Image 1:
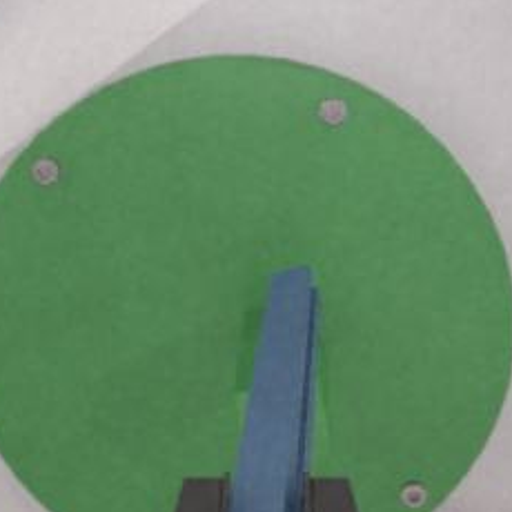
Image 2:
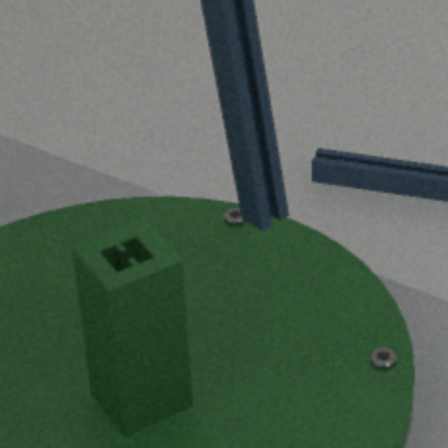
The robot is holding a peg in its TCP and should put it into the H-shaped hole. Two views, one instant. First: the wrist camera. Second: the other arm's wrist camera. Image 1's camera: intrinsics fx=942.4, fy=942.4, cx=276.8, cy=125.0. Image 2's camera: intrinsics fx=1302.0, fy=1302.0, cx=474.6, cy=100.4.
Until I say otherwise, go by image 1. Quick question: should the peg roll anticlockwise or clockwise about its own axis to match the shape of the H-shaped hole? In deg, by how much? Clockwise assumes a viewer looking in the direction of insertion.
clockwise, 7°

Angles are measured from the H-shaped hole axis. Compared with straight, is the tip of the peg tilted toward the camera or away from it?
The tip is tilted 6° toward the camera.

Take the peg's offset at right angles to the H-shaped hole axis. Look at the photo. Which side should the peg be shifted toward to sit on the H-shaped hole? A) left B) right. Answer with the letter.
A

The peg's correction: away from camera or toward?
Away from the camera.

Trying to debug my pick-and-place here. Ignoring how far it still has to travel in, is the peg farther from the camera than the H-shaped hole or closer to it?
Closer

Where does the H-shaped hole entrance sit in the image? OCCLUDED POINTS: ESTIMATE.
(284, 425)

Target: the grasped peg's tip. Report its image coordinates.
(296, 286)

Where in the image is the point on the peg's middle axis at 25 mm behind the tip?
(287, 354)

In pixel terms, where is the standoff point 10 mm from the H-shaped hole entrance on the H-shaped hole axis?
(283, 452)

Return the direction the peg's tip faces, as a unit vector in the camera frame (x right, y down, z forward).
[0.07, -0.29, 0.95]

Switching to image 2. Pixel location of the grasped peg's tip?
(265, 217)

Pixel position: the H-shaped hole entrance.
(126, 253)

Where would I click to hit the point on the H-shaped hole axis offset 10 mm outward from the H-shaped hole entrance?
(122, 215)

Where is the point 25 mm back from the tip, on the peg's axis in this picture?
(248, 122)

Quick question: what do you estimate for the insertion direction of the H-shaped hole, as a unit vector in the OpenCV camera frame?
[-0.06, 0.85, 0.53]

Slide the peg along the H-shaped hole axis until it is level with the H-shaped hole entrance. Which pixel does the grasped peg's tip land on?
(265, 225)

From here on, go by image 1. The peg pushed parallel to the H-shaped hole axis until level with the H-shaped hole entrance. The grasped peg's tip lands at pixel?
(296, 281)

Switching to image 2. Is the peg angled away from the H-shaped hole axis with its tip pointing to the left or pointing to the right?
right
